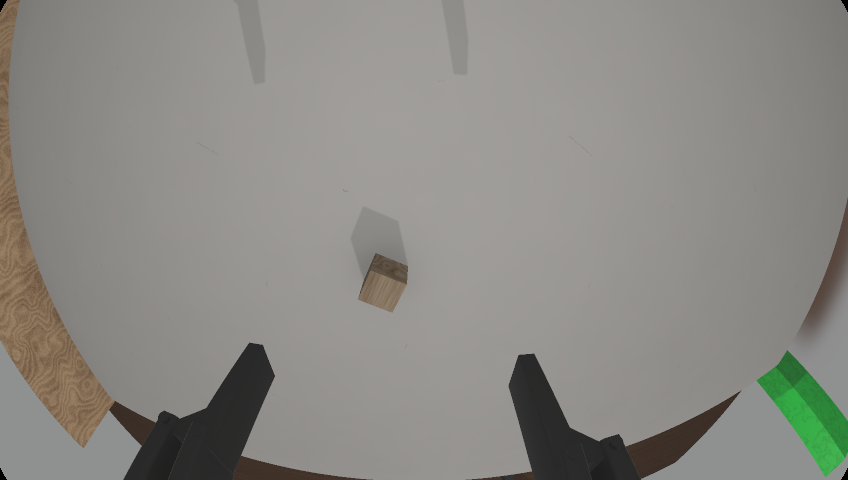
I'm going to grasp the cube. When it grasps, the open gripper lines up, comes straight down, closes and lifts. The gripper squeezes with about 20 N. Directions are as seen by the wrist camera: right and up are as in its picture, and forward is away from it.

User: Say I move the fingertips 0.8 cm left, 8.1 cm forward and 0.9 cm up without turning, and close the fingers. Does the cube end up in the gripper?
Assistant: No.
